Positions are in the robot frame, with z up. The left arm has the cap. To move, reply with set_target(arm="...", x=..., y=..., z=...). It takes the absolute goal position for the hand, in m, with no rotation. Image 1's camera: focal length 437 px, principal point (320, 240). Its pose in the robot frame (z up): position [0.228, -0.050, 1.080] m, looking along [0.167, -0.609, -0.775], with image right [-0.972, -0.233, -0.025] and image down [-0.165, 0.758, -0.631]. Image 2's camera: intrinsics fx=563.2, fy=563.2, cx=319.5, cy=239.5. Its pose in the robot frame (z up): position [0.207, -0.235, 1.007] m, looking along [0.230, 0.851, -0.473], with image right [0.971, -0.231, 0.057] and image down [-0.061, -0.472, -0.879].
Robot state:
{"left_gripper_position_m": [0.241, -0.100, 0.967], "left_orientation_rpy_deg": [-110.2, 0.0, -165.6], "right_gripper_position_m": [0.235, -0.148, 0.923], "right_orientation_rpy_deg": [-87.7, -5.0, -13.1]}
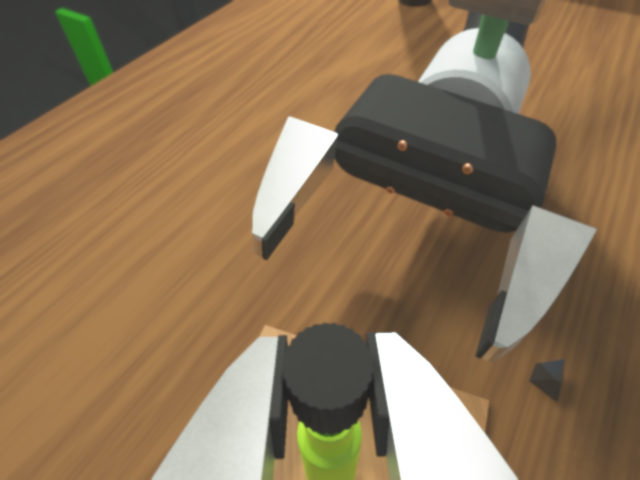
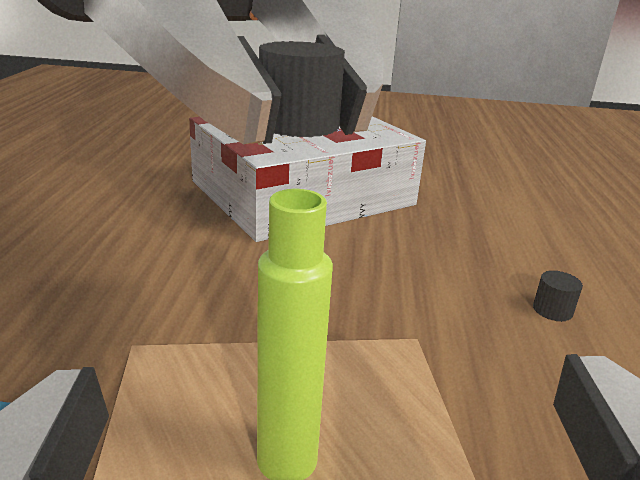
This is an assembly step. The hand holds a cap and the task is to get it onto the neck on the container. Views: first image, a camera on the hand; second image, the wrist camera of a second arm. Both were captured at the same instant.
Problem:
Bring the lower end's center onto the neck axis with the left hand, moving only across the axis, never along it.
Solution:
set_target(arm="left", x=0.241, y=-0.101, z=0.967)
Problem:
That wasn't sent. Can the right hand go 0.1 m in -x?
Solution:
set_target(arm="right", x=0.135, y=-0.148, z=0.923)
